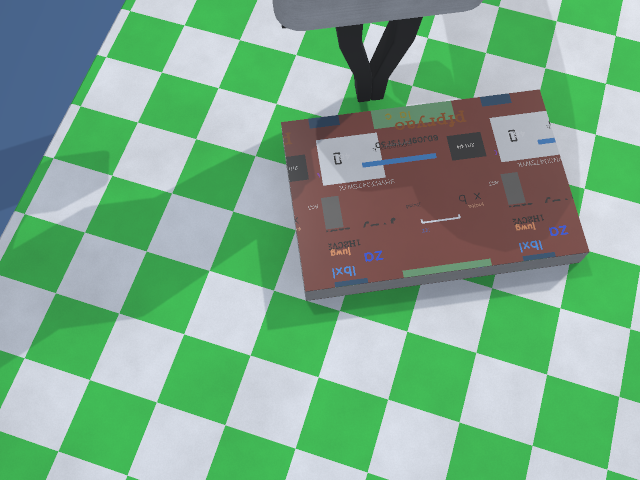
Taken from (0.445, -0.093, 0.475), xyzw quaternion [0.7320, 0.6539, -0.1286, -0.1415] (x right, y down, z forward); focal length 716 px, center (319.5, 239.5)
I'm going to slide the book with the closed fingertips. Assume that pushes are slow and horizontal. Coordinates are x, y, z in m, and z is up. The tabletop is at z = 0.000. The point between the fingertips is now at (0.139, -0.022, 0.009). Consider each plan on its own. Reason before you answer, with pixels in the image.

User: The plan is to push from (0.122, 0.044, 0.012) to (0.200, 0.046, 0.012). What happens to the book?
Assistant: Center of mass: (427, 191)
Path: (450, 61) to (473, 149)
Looking along the push, its line passes 0.040 m left of the center of mass.
Pushing on the left turns it clockwise.
Answer: It slides, and turns clockwise by about 15° (seen from above).

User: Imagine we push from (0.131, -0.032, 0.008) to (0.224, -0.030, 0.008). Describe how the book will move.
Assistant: Center of mass: (427, 191)
Path: (354, 84) to (375, 191)
Looking along the push, its line passes 0.037 m right of the center of mass.
Pushing on the right turns it counterclockwise.
Answer: It slides, and turns counterclockwise by about 20° (seen from above).

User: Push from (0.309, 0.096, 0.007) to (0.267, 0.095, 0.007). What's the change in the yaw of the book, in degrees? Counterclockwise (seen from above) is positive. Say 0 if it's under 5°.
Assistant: Center of mass: (427, 191)
Path: (573, 284) to (557, 229)
Looking along the push, its line passes 0.086 m right of the center of mass.
Pushing on the right turns it counterclockwise.
Answer: 12

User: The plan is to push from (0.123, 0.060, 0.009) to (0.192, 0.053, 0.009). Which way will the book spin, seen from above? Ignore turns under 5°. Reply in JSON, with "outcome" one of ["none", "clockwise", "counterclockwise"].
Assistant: Center of mass: (427, 191)
Path: (471, 64) to (478, 141)
Looking along the push, its line passes 0.041 m left of the center of mass.
Pushing on the left turns it clockwise.
Answer: {"outcome": "clockwise"}

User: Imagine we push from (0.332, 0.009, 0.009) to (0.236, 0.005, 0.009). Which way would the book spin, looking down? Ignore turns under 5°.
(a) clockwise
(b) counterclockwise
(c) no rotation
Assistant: Center of mass: (427, 191)
Path: (454, 330) to (425, 200)
Looking along the push, its line passes 0.002 m left of the center of mass.
That leaves almost no lever to turn it.
Answer: c
